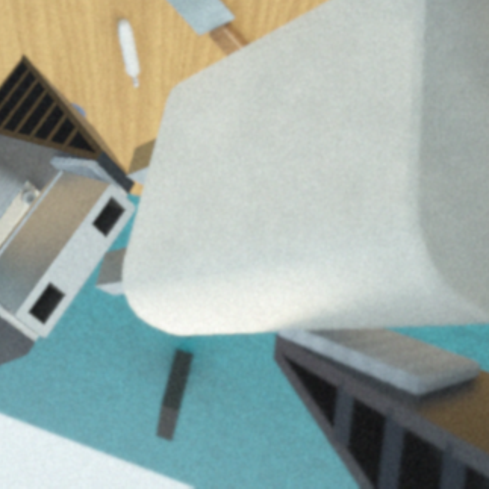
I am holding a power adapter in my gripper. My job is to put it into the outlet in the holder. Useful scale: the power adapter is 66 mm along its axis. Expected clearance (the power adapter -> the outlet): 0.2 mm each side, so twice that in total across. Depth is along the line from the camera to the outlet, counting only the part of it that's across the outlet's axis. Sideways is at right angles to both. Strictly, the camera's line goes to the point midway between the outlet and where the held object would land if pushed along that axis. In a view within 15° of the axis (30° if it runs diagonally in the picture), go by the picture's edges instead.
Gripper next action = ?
Tilt the power adapter's back end 20° down in the image and 10° away from the camera, pivoting on its tip. Turn it 11° clockwise, as seen from its back end. Move the power adapter 10.8 mm down in the image and 5.4 mm away from the camera. Then push it straight in.
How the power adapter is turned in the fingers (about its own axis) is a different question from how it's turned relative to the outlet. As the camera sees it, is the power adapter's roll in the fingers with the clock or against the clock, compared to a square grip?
with the clock
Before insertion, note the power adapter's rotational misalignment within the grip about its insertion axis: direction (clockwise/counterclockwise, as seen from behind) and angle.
Clockwise, 24°
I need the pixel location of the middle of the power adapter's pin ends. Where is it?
[123, 218]
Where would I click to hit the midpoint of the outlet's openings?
[78, 259]
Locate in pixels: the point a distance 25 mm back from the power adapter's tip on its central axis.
[211, 190]
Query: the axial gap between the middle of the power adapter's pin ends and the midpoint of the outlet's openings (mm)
15.6
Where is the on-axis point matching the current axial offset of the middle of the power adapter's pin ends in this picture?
[121, 281]
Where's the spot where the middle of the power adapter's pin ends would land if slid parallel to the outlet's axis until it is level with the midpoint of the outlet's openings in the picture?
[80, 202]
